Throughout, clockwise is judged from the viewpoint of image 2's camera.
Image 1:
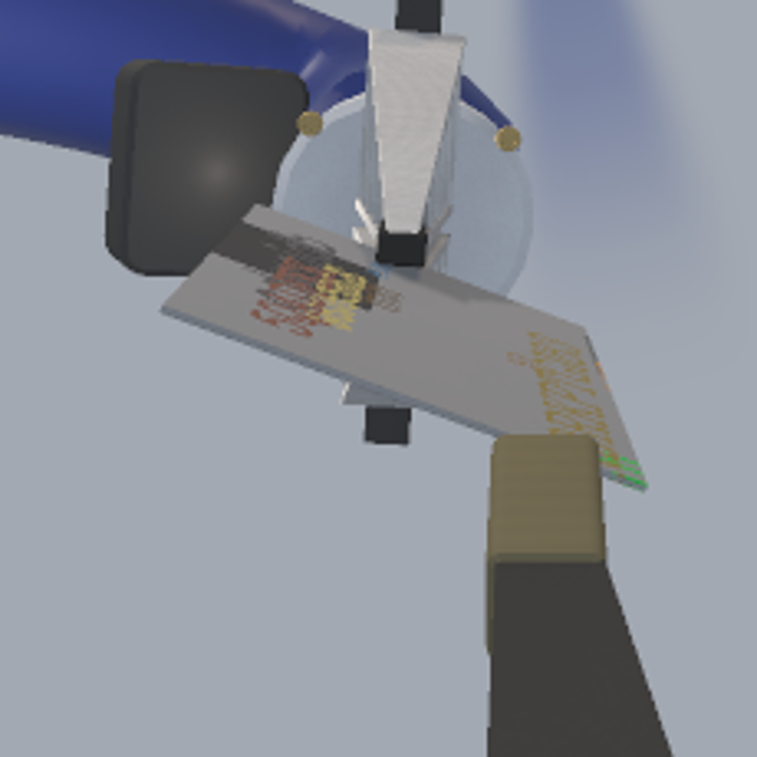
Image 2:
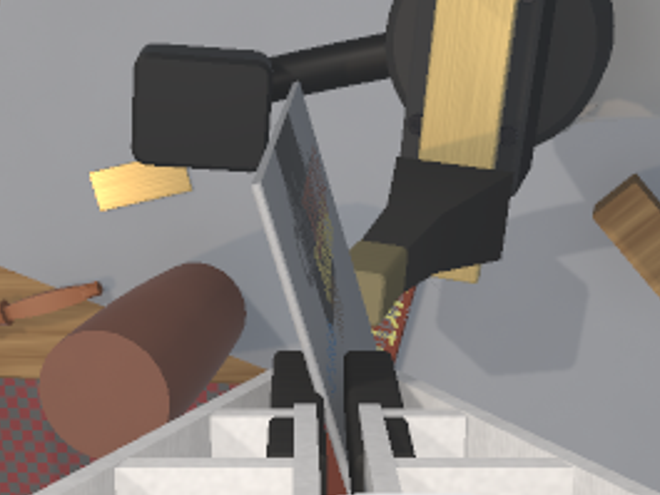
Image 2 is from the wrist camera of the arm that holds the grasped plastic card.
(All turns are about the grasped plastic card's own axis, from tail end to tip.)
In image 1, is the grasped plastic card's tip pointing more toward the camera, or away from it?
Toward
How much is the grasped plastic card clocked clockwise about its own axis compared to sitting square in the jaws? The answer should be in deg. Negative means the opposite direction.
-17
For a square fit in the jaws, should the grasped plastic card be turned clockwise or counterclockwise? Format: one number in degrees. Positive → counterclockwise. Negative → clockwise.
-17
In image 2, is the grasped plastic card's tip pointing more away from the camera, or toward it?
Away
